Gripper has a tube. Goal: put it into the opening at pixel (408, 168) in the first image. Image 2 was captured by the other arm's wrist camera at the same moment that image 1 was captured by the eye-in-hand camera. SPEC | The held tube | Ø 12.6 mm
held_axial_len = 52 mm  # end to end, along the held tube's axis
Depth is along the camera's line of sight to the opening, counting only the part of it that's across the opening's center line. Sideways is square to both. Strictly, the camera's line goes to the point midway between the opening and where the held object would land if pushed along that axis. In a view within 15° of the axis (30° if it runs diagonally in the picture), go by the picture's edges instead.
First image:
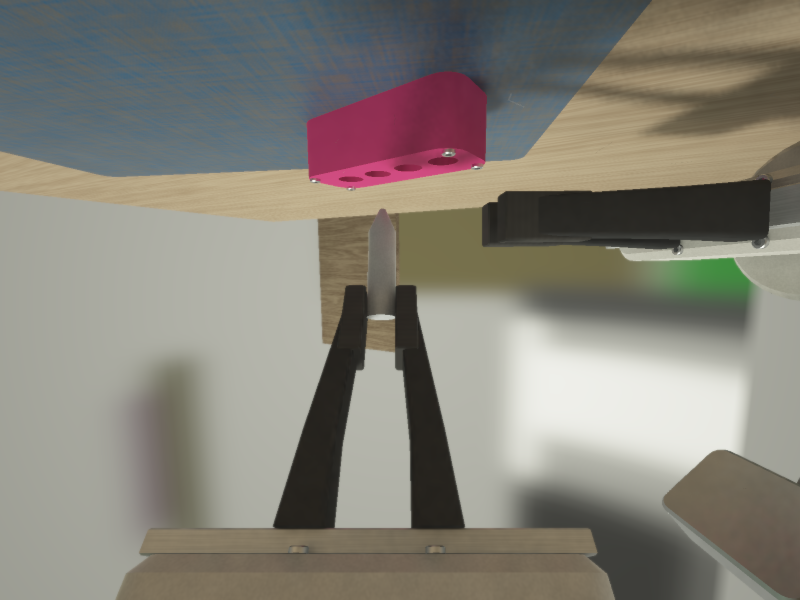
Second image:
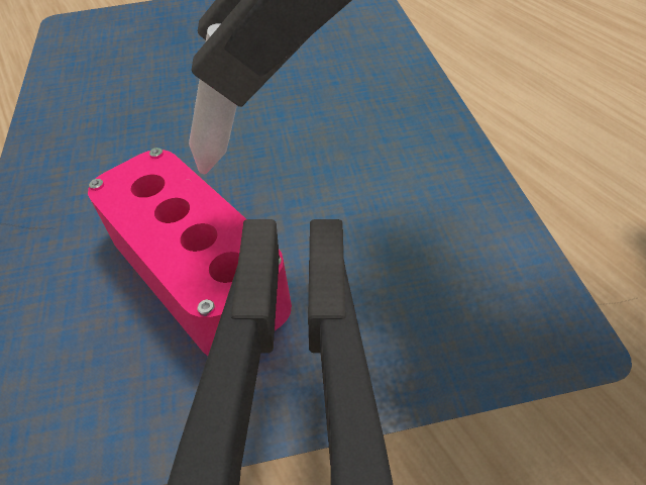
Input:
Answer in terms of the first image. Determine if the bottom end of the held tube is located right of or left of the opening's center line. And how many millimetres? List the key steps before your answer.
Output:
Leading end at (382, 210), opening at (408, 168)
Gap along the axis ≈ 20.3 mm
Pushed straight in, it lands at (381, 165)
Its miss has a component of 26.2 px left
Scale that way ≈ 2.11 px/mm
Offset = 26.2 / 2.11 = 12.4 mm
Answer: 12.4 mm left

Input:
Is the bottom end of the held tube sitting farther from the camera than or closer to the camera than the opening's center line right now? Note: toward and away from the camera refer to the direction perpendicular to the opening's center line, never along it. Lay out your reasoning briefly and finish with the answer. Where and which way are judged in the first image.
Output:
The first image: leading end at (382, 210), opening at (408, 168)
The second image: leading end at (203, 171), opening at (198, 237)
Let g be the gap along the axis, d the offset away from the first image's camera, and s the offset to the right in the first image
s ≈ -12.4 mm
In the first image it looks 18.4 mm out along the axis: 0.97 g + 0.24 d + 0.01 s = 18.4
In the second image it looks 8.9 mm across the axis (right is positive): -0.95 d - 0.32 s = 8.9
Solving: g = 20.4 mm, d = -5.2 mm
Answer: closer

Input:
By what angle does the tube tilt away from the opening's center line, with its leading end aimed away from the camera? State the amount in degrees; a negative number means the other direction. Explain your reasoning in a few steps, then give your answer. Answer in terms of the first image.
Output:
If it were straight, the tube would be seen about 83° from end-on
It's seen about 62° from end-on
Its back end leans 83 - 62 = 21° closer to the camera, so its leading end points farther from the camera
Answer: 21

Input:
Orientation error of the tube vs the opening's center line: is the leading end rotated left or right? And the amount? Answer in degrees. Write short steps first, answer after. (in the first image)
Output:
Leading end at (382, 210)
50 mm back along its center line: (381, 313)
If it were straight, that would be at (384, 314)
The difference has a component of 1.4 px left
At about 2.16 px/mm, that's 1.4 / 2.16 = 0.6 mm
Its back end leans asin(0.6 / 50) = 1° that way, so its leading end points right
Answer: 1 deg right
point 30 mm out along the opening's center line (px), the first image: (408, 231)
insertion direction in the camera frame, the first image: [-0.01, -0.99, -0.12]
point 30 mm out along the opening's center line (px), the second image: (177, 175)
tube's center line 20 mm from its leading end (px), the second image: (212, 125)
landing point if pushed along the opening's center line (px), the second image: (215, 211)
